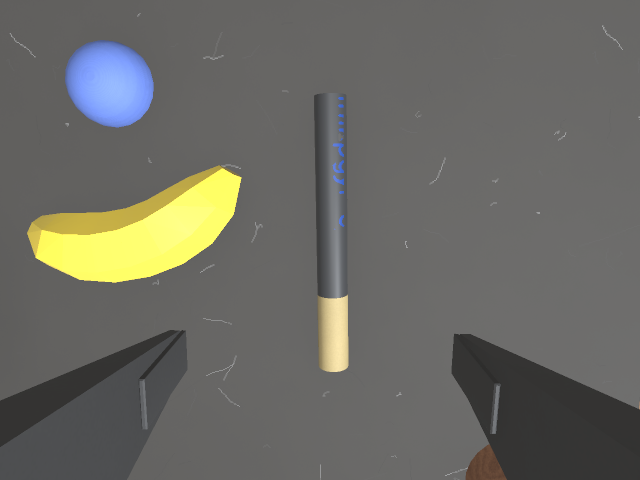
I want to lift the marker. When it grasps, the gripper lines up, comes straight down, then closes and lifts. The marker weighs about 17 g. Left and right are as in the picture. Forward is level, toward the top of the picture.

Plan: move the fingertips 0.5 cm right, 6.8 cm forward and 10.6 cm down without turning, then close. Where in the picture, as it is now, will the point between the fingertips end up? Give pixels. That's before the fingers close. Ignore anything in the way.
(329, 135)

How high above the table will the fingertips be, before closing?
0.4 cm

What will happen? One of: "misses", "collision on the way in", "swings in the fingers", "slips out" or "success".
success

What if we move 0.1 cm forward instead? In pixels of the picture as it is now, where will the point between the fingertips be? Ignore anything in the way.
(319, 348)

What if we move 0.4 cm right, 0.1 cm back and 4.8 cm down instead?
(330, 300)

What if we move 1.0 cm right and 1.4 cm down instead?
(352, 332)

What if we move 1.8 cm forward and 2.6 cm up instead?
(318, 323)
